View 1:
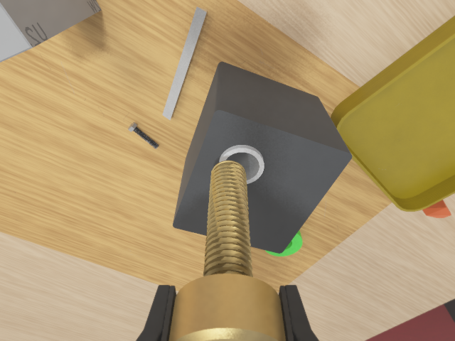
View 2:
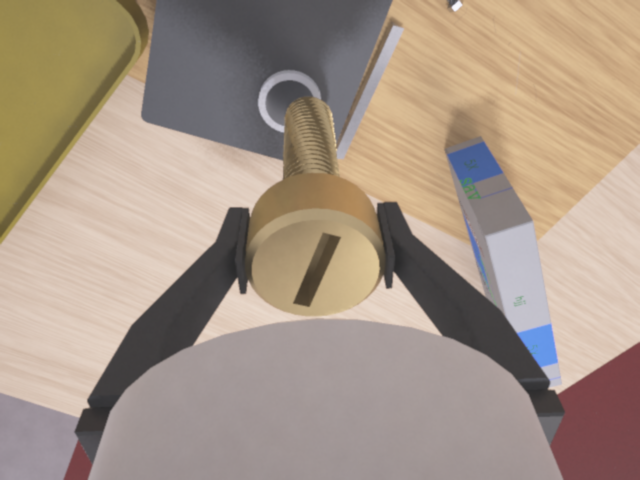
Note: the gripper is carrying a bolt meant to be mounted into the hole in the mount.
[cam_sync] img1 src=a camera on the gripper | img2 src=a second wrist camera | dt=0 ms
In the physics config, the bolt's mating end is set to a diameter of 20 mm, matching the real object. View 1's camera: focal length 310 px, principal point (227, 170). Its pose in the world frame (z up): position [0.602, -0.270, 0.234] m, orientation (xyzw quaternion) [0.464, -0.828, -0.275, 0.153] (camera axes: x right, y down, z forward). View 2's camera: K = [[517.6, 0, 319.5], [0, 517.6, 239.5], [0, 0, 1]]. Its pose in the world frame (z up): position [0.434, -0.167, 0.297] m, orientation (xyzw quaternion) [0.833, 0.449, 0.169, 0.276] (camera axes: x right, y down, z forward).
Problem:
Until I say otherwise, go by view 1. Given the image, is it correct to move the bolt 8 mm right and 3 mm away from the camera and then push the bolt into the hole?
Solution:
Yes. It's already straight, so go ahead.
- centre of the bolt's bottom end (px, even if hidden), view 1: (228, 173)
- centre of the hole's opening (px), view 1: (241, 167)
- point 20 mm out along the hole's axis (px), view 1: (242, 188)
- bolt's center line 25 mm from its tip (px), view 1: (228, 204)
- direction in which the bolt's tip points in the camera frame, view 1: [0.01, -0.60, 0.80]
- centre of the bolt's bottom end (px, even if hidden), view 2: (308, 117)
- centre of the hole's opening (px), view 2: (290, 104)
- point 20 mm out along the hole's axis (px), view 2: (289, 124)
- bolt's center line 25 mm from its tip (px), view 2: (309, 145)
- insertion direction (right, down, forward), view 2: [-0.03, -0.61, 0.79]
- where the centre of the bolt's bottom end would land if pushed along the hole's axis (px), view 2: (308, 108)
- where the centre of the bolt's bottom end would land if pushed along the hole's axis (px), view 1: (228, 164)
